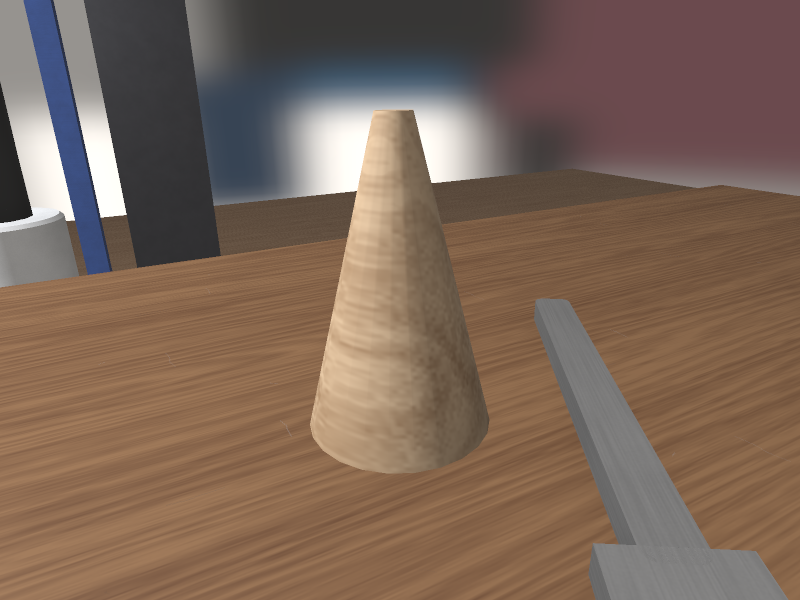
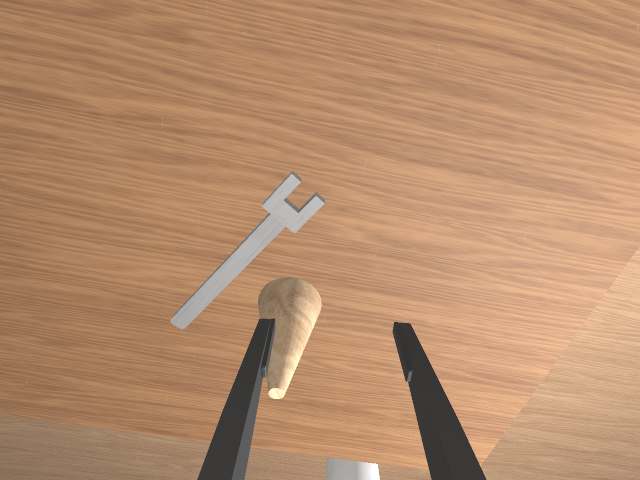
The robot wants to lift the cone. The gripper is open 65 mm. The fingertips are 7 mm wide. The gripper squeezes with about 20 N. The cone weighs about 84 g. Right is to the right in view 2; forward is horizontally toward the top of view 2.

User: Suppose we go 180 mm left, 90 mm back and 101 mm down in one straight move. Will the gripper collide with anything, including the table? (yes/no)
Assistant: no
